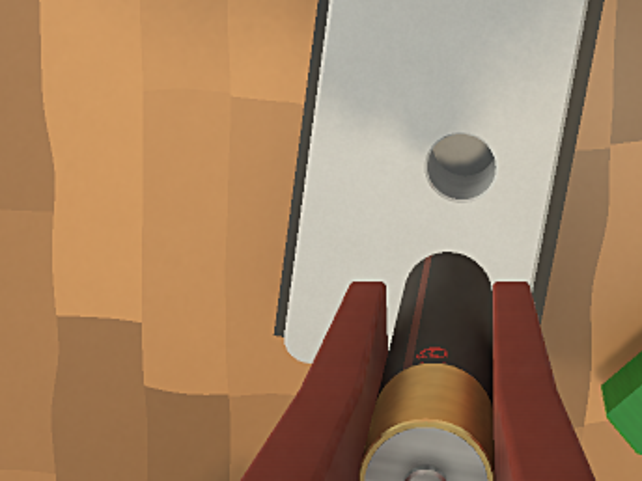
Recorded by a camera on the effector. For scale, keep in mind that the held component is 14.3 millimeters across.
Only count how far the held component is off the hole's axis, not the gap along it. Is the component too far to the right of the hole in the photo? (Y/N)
Y
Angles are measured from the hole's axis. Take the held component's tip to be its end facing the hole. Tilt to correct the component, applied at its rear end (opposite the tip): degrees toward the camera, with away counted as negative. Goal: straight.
-5°
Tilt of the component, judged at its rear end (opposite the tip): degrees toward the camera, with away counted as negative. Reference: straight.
5°
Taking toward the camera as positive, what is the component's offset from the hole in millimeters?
-1.7 mm
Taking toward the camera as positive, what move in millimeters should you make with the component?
1.7 mm
